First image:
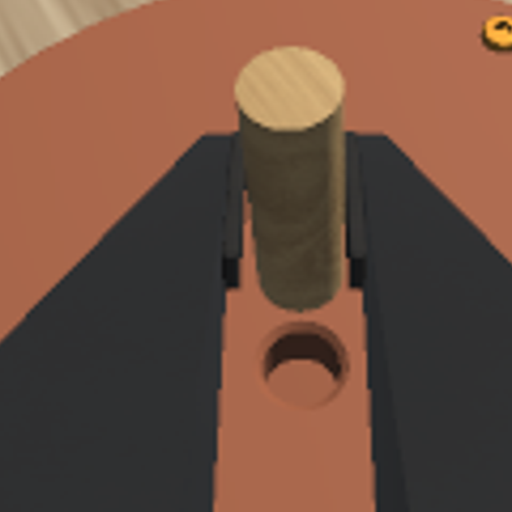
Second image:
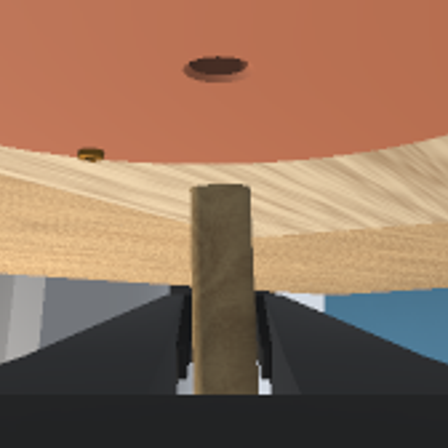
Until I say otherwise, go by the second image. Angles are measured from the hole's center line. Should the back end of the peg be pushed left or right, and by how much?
Left, 2°
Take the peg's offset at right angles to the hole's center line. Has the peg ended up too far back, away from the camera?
Yes
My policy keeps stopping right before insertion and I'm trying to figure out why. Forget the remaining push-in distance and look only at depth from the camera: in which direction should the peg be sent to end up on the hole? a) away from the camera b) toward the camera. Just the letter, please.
b
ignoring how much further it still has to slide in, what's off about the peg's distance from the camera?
it's too far
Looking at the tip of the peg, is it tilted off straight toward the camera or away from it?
Toward
